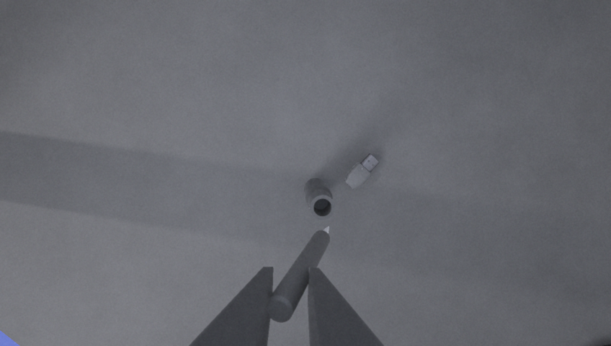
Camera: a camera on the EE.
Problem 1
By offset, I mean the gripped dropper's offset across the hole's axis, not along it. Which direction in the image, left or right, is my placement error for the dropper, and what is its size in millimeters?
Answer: Right, 3.2 mm
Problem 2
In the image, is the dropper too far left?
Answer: No
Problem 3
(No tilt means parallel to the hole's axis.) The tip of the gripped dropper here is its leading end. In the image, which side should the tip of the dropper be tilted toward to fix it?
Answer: Left
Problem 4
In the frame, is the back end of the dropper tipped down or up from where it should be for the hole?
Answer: down
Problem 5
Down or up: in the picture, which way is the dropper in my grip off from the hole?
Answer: down
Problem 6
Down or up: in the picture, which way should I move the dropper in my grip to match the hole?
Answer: up
